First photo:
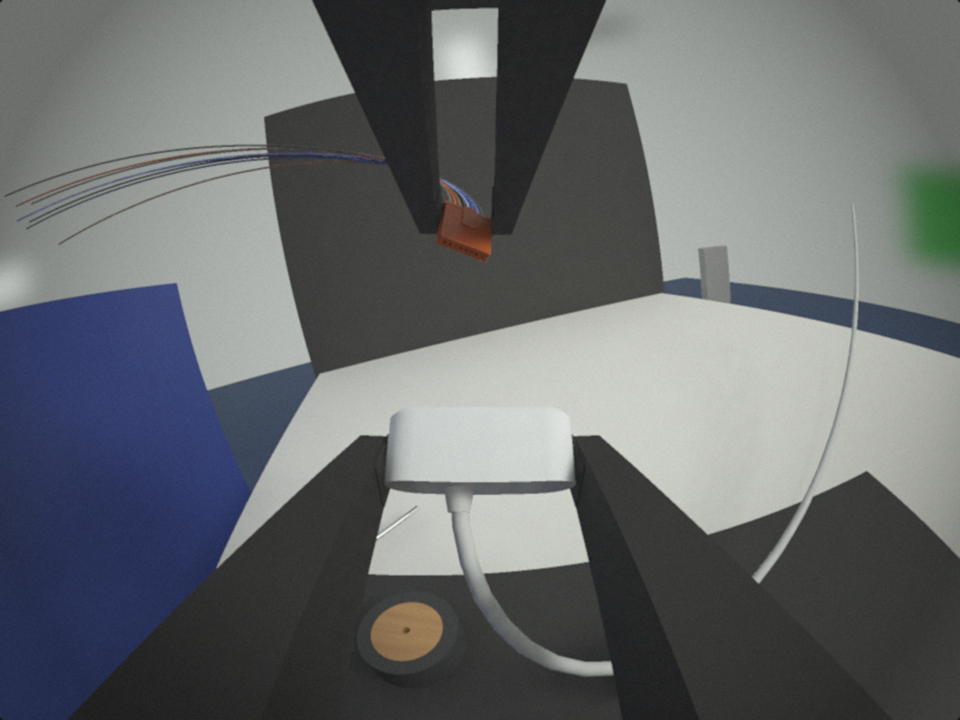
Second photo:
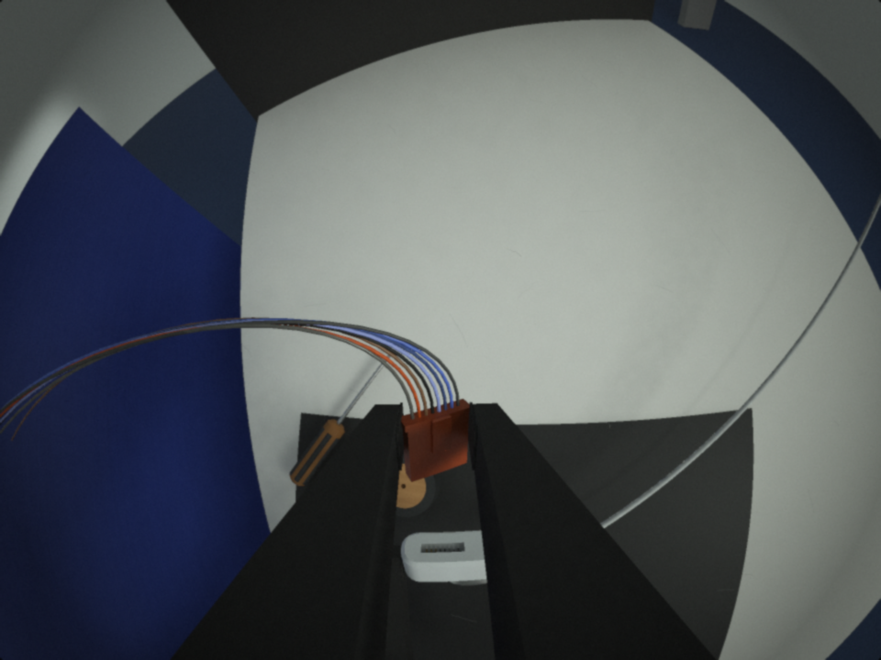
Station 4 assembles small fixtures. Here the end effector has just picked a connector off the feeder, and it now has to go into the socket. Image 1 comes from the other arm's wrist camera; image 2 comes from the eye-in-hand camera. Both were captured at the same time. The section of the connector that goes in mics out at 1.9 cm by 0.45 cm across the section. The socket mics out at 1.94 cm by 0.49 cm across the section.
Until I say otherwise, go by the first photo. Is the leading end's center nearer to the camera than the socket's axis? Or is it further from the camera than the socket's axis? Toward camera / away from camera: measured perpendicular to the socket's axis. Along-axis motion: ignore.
Nearer

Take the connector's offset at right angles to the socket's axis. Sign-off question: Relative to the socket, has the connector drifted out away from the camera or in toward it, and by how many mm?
In toward the camera, 3.5 mm

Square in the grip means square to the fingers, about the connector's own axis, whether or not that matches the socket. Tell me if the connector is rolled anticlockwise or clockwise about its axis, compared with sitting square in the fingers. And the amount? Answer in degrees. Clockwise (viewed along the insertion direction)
26.5 degrees anticlockwise

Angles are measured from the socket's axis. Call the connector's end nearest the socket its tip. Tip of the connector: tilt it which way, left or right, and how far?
1.8° to the right

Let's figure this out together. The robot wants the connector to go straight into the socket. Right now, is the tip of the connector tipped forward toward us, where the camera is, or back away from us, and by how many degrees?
Forward toward us, 4.3 degrees.

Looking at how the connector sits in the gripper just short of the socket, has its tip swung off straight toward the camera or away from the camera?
Its tip has swung 4.3° toward the camera.

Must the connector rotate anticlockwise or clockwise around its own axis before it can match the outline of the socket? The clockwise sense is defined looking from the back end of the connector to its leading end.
Clockwise
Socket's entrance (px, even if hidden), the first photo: (460, 417)
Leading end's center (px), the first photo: (463, 249)
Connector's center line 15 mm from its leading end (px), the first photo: (465, 224)
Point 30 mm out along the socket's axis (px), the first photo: (462, 324)
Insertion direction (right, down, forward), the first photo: [0.00, 0.87, -0.50]
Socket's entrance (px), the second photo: (442, 547)
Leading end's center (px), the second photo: (436, 468)
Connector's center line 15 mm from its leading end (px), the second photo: (436, 431)
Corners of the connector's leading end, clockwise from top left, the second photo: (405, 473), (459, 455), (466, 463), (411, 482)
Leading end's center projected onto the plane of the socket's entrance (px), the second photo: (441, 554)
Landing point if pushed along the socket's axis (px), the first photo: (457, 413)
